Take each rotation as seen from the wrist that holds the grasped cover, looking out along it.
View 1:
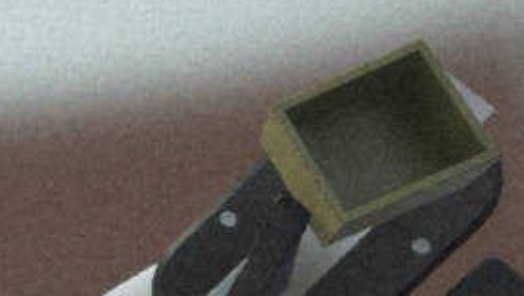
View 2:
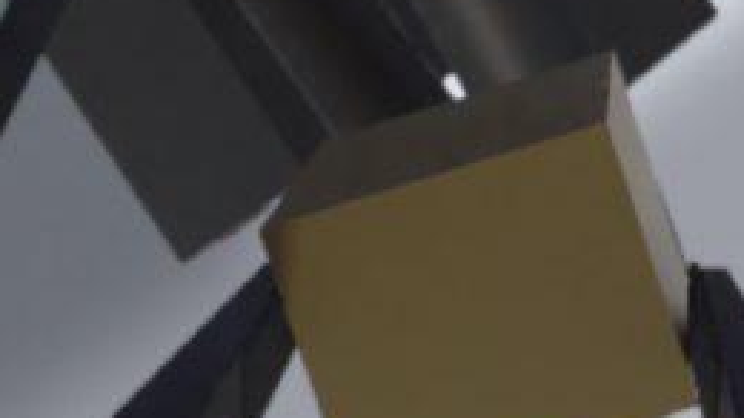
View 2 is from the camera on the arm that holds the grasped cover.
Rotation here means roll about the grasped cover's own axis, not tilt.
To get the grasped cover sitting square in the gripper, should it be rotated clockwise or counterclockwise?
Clockwise
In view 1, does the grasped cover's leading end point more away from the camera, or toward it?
Toward
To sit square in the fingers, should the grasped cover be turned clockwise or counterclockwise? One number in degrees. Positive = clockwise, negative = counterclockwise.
19
